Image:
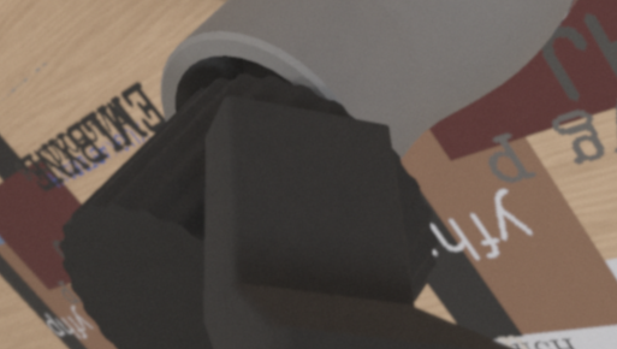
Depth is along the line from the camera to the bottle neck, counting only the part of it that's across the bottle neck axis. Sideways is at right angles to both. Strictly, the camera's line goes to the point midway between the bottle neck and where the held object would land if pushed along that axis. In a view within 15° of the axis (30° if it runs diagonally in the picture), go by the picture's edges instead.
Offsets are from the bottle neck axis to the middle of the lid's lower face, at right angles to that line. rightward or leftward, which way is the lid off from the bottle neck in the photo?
rightward
